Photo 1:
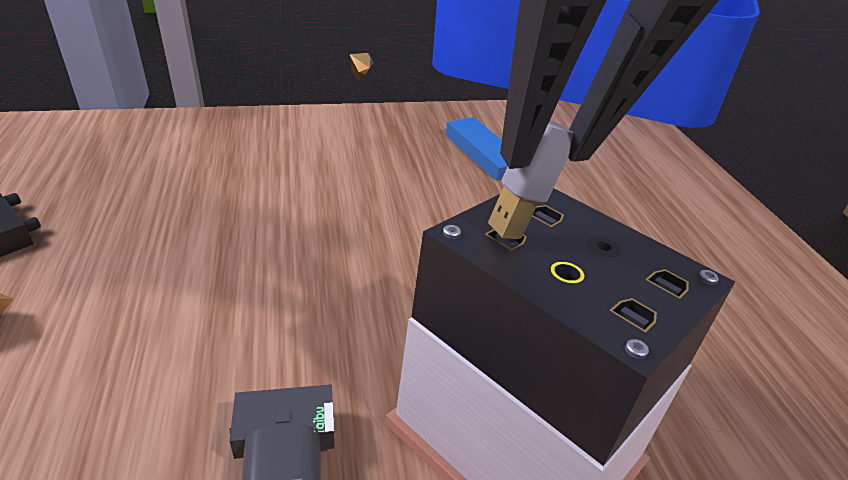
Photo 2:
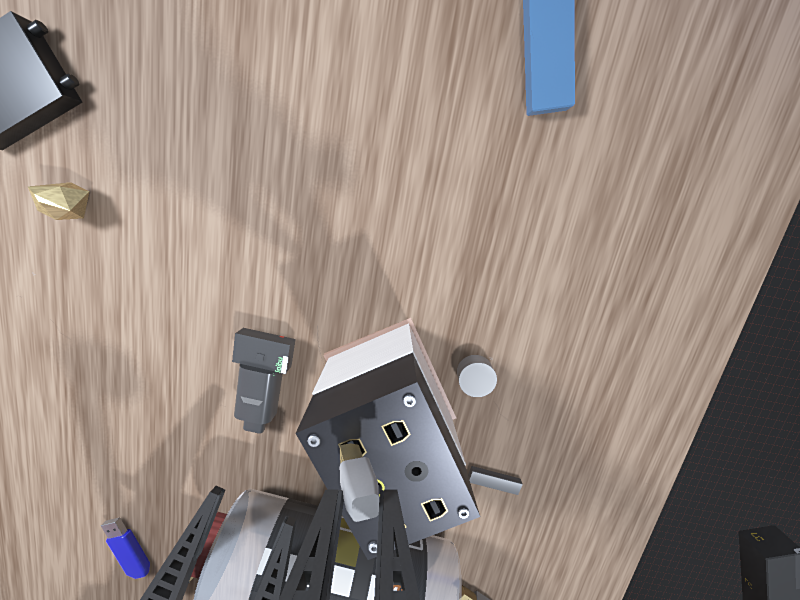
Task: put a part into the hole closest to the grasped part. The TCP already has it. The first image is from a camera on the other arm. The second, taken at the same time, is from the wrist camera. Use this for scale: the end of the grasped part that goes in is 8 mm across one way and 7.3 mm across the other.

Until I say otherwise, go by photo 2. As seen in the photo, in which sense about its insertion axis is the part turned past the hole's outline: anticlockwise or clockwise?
clockwise
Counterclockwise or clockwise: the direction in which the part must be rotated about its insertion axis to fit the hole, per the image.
counterclockwise
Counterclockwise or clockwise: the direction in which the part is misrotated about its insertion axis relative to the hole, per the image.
clockwise
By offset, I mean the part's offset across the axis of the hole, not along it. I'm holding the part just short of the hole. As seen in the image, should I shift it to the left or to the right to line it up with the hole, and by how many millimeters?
To the right, 1 mm
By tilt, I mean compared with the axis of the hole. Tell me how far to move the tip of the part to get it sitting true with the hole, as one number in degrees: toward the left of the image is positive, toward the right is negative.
-15°
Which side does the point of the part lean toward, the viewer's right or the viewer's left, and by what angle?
The viewer's left, 15°
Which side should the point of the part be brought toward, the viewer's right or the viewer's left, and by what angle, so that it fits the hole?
The viewer's right, 15°
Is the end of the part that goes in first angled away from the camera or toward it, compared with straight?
away
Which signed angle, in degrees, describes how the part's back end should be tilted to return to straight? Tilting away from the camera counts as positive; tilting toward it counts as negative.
+8°
